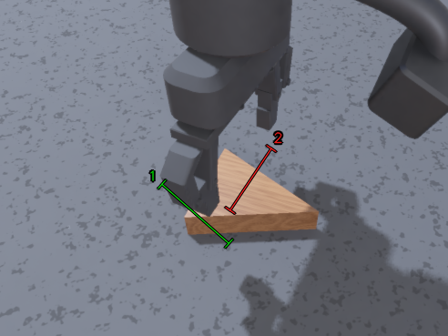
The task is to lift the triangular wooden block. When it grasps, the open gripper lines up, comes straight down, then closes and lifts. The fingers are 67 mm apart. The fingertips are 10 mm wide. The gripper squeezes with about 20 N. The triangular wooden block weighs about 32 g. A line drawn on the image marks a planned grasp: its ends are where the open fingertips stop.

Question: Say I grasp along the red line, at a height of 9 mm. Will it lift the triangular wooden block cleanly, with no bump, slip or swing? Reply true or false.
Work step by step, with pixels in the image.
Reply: Open fingertips: (230, 210) and (271, 148)
Way in: a finger hits the triangular wooden block at (222, 199).
Answer: false
